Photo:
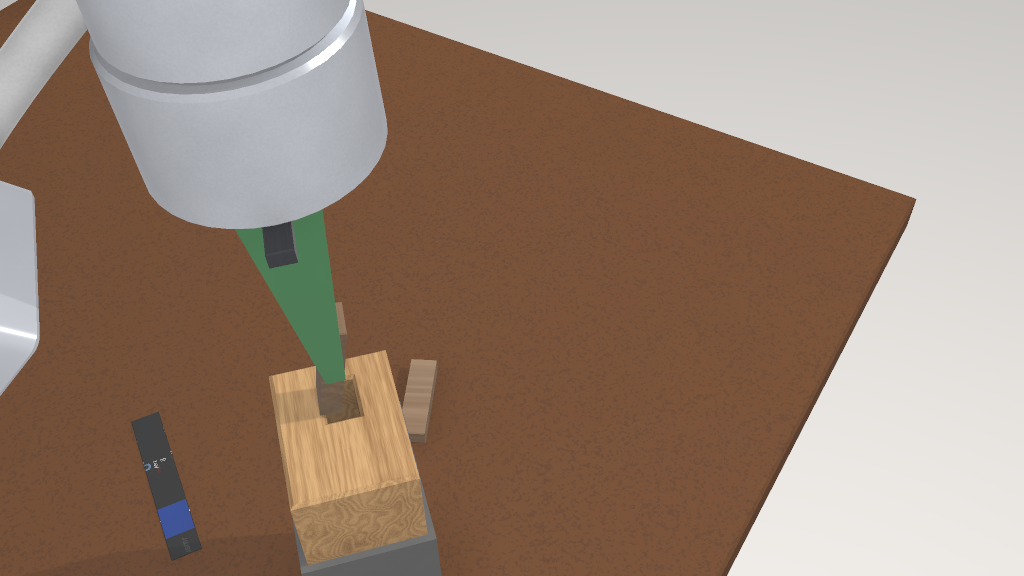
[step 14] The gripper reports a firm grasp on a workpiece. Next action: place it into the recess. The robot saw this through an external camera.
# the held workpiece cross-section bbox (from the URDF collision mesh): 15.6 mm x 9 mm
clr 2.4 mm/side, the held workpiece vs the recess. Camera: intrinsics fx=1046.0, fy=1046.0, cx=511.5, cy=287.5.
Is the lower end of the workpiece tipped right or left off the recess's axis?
left

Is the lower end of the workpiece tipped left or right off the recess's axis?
left

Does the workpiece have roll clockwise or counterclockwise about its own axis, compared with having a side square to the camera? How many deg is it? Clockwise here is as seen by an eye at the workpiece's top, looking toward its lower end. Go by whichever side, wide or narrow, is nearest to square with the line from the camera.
counterclockwise, 9 degrees

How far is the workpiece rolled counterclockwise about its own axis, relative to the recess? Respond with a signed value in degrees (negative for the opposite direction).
-3

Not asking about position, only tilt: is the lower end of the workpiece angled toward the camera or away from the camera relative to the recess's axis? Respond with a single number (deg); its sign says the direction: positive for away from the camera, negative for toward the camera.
6

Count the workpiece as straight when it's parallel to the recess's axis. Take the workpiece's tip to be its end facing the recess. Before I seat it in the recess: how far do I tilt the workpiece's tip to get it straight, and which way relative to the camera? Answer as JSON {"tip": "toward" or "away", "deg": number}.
{"tip": "toward", "deg": 6}

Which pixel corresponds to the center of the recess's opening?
[339, 399]

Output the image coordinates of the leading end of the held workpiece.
[328, 399]

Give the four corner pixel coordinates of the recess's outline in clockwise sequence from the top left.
[319, 384], [351, 376], [360, 414], [327, 422]

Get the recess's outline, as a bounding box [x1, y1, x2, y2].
[319, 376, 360, 422]

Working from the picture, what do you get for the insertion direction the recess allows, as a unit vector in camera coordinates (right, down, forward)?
[0.01, 0.68, 0.73]

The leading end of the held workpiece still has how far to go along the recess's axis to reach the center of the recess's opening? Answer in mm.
1 mm

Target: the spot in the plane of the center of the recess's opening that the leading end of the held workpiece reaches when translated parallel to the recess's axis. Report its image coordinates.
[329, 401]

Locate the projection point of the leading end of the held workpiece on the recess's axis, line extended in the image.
[339, 396]

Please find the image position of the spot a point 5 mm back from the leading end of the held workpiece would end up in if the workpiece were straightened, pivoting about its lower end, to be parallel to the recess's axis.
[327, 391]
